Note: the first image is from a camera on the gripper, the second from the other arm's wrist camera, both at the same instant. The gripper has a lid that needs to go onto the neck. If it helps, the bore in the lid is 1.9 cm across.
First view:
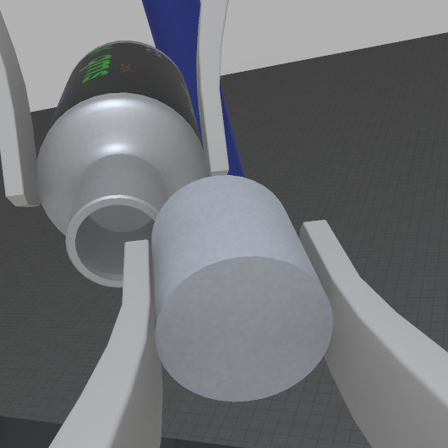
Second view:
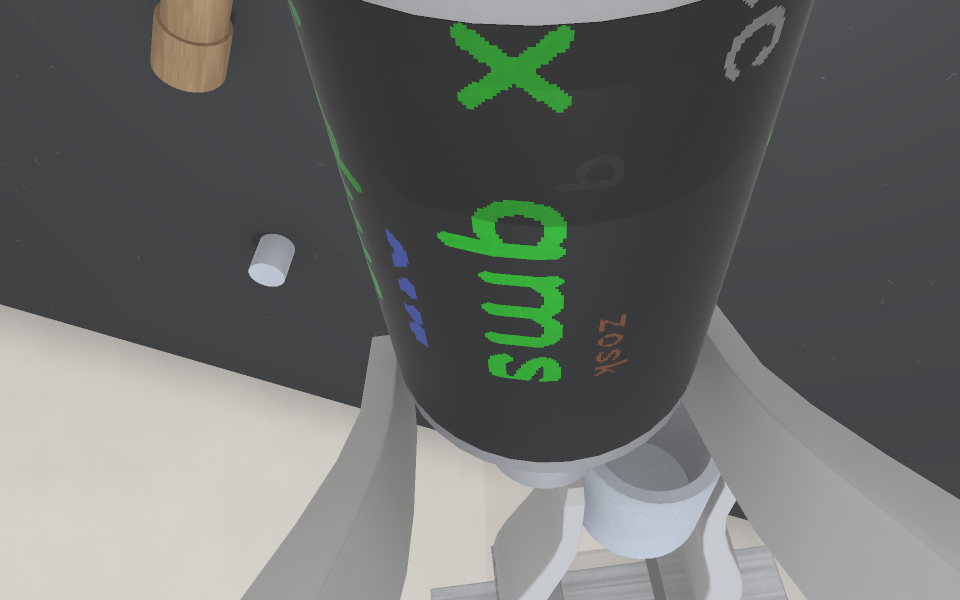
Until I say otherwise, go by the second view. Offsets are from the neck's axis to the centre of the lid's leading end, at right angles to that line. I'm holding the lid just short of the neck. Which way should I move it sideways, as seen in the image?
Left.

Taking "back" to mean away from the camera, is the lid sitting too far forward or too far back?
too far back

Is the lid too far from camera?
Yes
